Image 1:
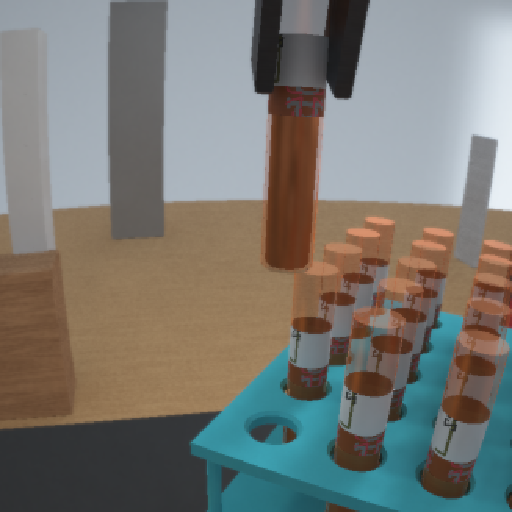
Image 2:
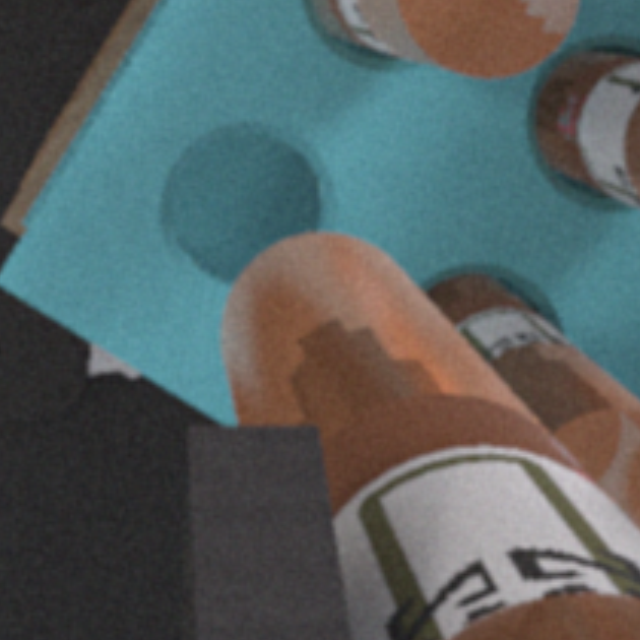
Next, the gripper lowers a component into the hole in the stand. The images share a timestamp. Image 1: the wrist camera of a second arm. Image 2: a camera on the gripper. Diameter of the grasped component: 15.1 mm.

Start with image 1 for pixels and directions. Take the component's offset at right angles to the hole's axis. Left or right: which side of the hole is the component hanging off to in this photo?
right
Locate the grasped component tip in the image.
[286, 265]
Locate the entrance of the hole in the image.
[273, 426]
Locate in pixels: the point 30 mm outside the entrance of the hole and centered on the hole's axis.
[278, 349]
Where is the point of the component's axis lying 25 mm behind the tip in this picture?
[291, 181]
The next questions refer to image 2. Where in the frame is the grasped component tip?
[321, 333]
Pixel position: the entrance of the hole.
[249, 212]
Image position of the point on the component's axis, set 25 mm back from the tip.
[375, 437]
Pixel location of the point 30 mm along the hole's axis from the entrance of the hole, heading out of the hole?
[274, 262]
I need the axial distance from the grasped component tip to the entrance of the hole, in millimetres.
57.5 mm
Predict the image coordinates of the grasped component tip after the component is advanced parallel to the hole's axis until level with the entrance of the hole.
[257, 212]
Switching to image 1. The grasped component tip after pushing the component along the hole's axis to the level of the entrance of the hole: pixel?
[276, 426]
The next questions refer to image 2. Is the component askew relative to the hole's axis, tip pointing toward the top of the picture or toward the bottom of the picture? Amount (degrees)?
0°
